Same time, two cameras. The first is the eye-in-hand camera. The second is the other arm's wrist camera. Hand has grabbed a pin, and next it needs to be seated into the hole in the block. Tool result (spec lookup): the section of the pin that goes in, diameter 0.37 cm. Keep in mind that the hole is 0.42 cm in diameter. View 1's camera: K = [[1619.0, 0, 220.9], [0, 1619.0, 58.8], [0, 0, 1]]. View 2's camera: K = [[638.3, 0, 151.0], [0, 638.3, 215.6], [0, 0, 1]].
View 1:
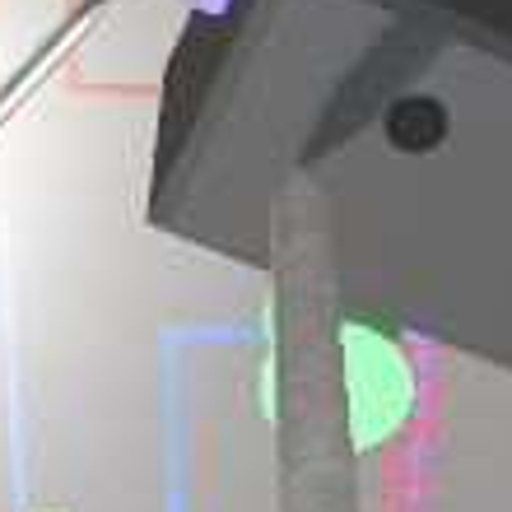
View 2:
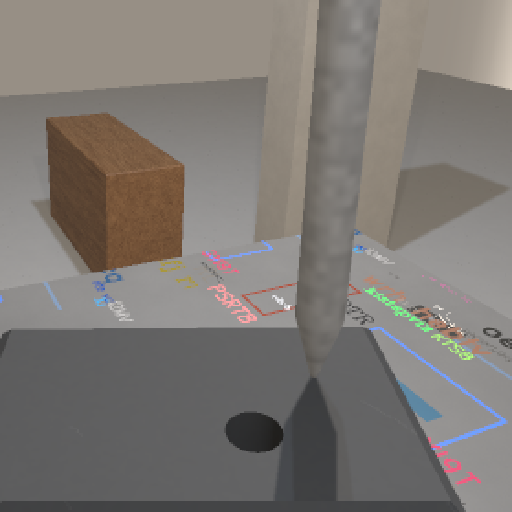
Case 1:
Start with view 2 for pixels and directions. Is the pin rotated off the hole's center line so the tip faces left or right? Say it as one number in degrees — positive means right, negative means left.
0.0
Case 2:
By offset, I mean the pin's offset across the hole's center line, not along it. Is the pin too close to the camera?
No.
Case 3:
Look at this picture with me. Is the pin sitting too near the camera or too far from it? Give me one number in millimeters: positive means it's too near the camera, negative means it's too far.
-7.3 mm
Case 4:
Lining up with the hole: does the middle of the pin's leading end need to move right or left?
left
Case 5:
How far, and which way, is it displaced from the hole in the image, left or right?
4.2 mm right
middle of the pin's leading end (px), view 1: (297, 169)
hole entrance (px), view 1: (416, 123)
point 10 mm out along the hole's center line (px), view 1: (432, 194)
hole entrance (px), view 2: (253, 431)
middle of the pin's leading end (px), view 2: (314, 375)
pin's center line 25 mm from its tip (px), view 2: (343, 66)
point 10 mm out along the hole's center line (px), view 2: (259, 314)
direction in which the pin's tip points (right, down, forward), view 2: [0.02, 0.92, 0.40]
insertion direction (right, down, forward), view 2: [0.02, 0.92, 0.40]
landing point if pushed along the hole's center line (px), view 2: (313, 377)
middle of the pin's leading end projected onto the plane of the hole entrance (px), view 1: (297, 168)
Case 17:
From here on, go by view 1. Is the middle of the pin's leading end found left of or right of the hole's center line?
left
